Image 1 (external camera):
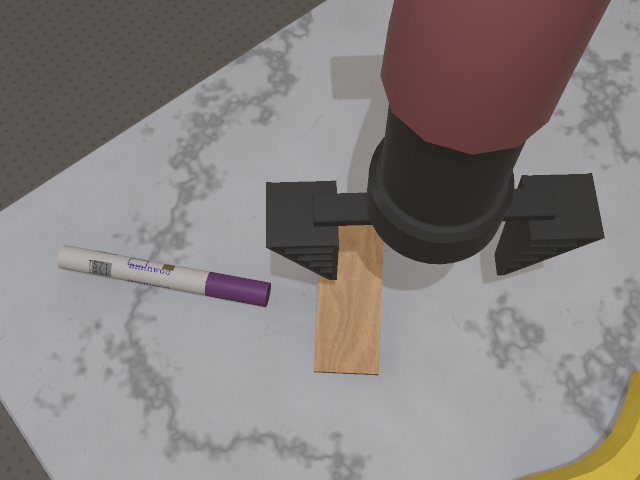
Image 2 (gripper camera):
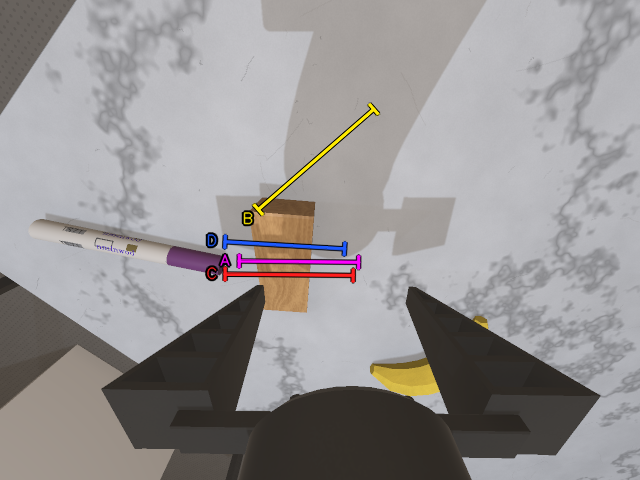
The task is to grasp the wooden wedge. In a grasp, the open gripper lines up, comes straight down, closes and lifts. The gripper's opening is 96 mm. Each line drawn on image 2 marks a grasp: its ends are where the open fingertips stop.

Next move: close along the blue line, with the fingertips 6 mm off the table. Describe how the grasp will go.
It's held firmly, and lifts cleanly.
